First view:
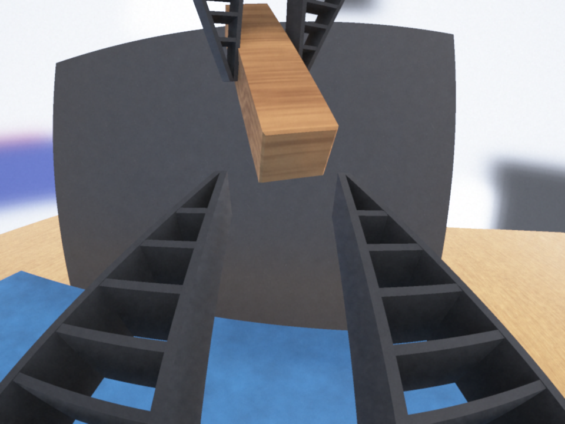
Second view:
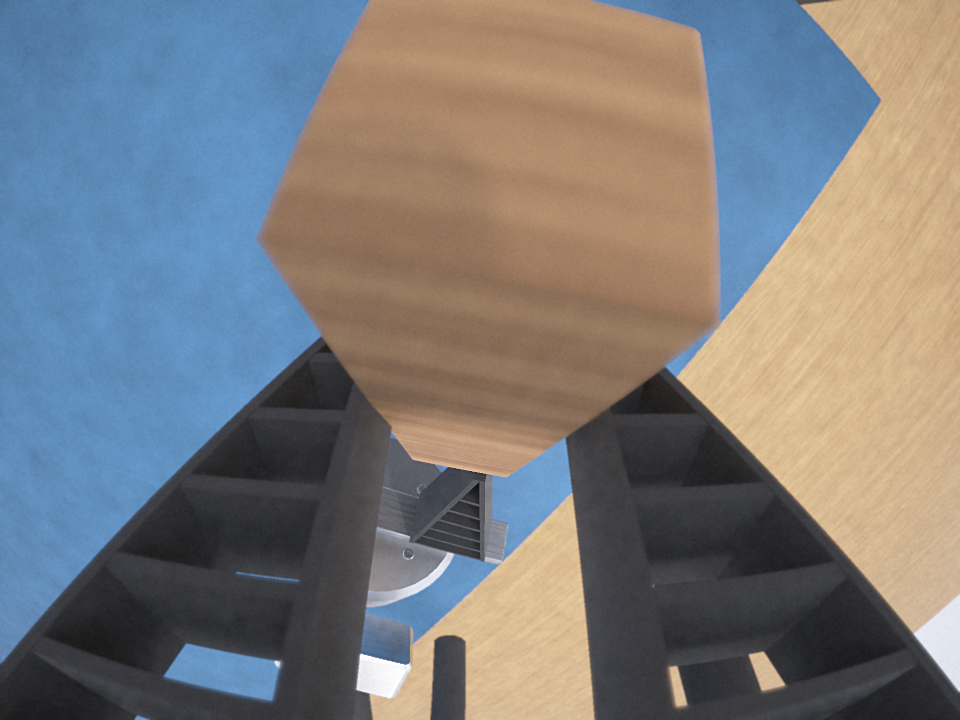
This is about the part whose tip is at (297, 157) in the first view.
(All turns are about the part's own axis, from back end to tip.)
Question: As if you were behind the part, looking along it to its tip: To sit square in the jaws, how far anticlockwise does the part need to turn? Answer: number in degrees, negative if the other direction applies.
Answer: 9
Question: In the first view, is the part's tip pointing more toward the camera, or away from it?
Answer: Toward
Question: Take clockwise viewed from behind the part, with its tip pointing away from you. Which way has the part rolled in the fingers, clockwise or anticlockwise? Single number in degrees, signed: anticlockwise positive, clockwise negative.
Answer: -9
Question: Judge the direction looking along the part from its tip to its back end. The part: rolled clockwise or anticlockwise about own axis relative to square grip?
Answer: Anticlockwise
